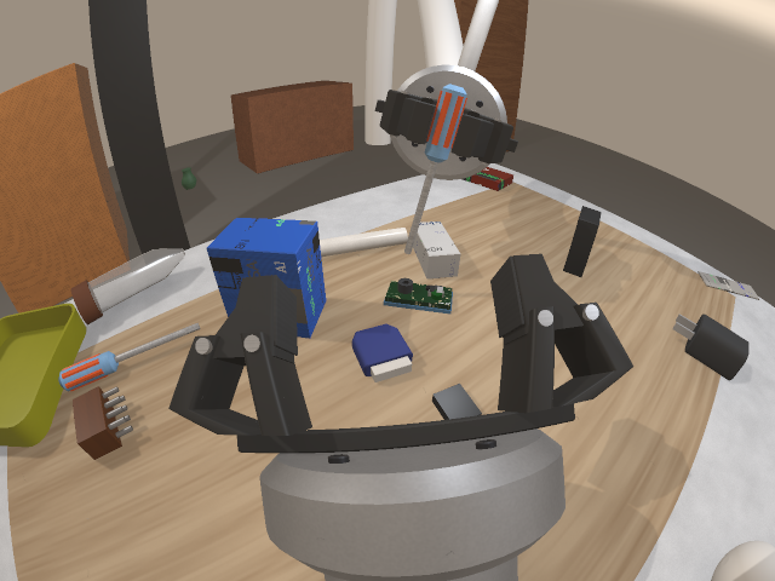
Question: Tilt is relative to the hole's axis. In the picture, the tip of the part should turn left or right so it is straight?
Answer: right
